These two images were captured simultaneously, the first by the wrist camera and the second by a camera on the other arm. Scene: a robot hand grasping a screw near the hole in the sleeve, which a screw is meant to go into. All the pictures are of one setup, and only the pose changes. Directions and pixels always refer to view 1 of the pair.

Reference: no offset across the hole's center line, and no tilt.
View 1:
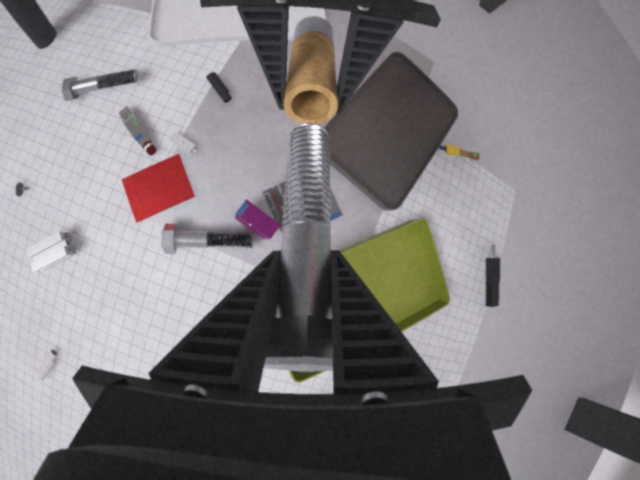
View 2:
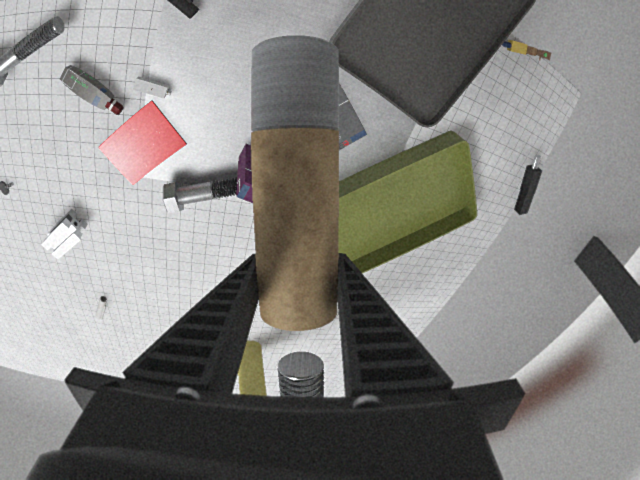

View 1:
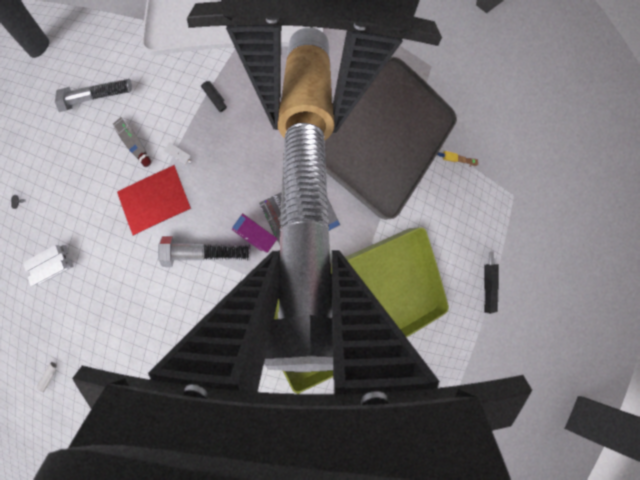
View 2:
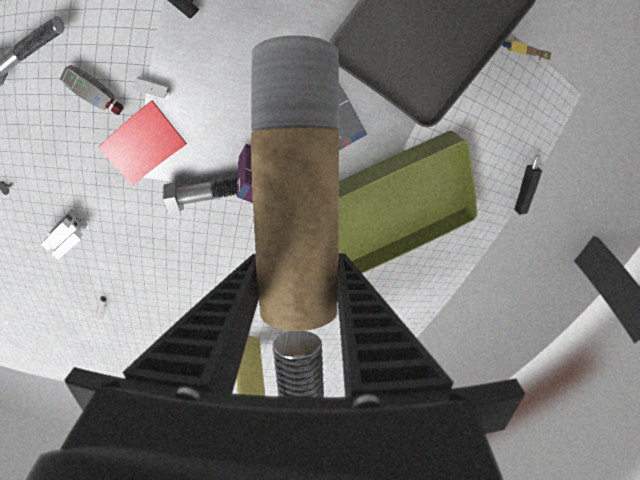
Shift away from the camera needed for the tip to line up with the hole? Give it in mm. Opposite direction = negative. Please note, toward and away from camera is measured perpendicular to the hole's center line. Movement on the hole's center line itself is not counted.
3.7
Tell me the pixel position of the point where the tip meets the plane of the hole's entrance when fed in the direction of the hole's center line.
(304, 121)

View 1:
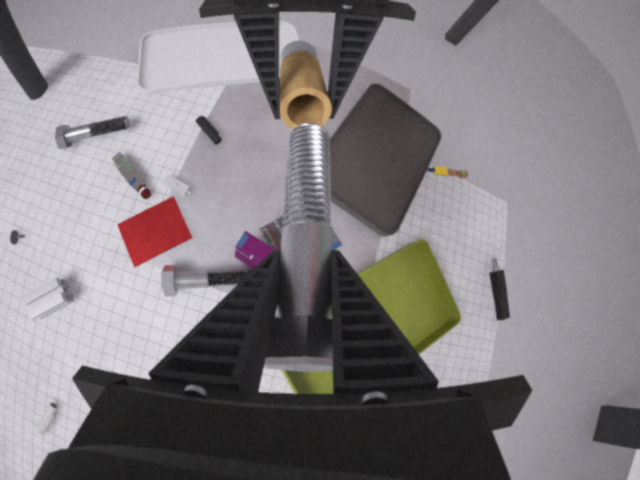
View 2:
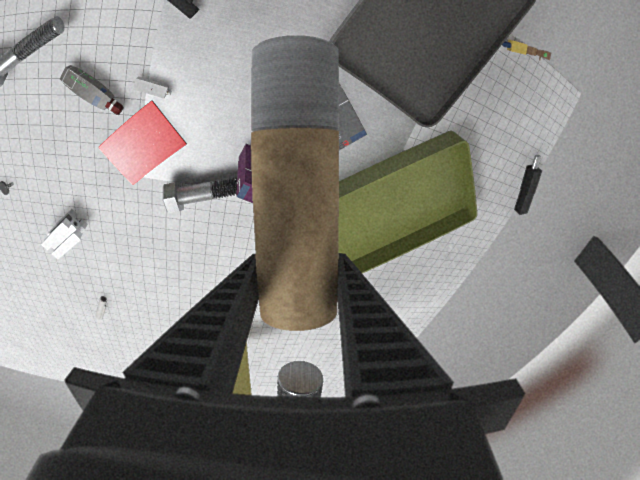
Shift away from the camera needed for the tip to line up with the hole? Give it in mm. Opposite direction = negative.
1.8
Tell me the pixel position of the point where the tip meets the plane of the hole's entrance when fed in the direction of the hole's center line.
(305, 107)

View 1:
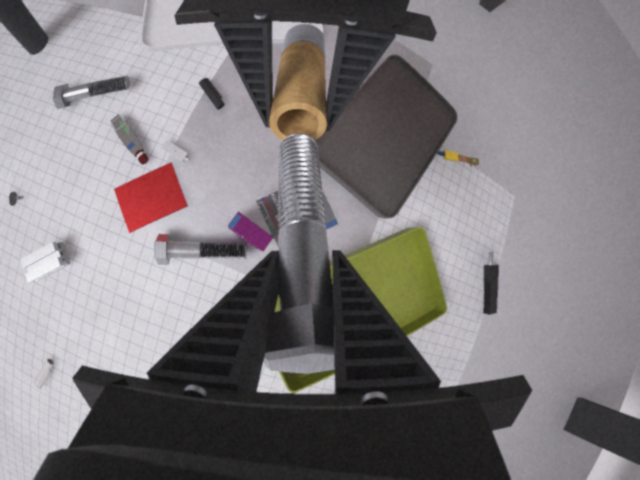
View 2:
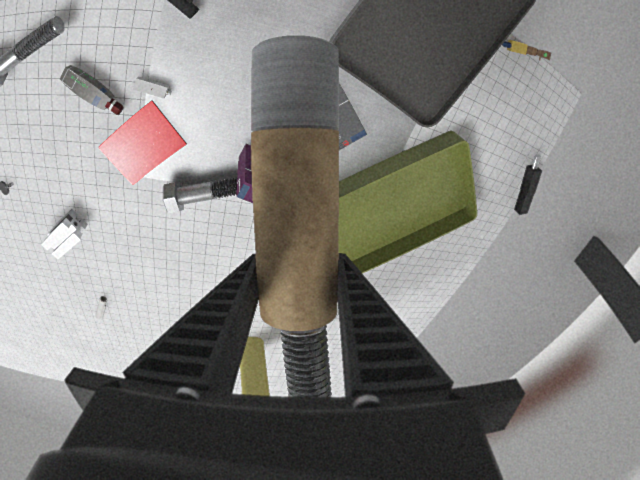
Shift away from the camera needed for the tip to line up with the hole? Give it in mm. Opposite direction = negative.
-7.1
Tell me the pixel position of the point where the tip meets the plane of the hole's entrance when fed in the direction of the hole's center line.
(299, 134)

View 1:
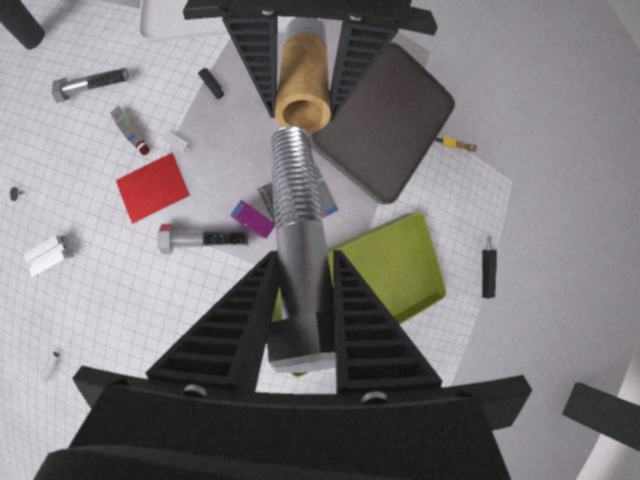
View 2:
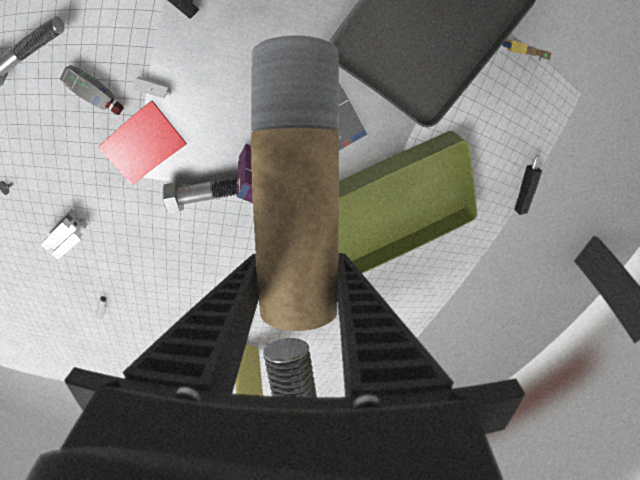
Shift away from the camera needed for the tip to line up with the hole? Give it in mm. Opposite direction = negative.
-0.8
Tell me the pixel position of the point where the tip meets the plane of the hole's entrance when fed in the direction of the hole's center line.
(291, 115)

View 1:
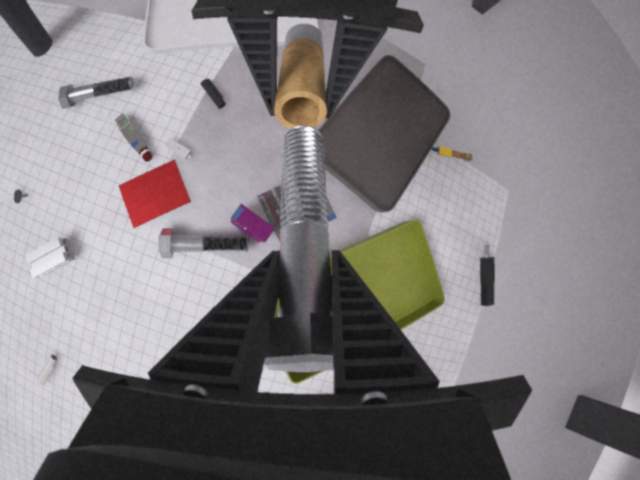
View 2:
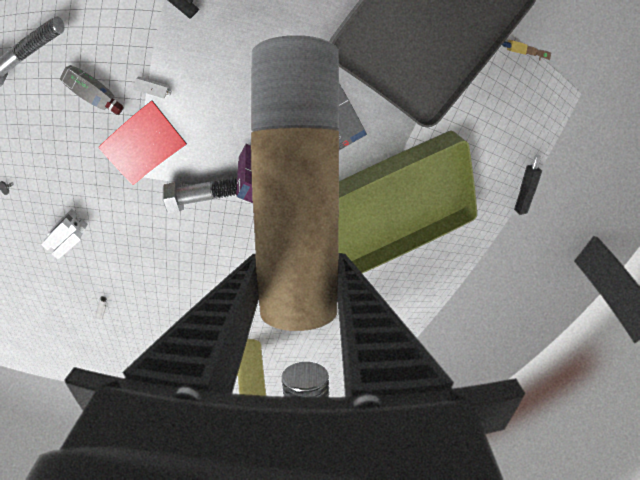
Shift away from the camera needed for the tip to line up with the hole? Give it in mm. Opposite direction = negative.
4.3
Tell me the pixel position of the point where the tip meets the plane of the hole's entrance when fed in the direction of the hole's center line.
(304, 105)
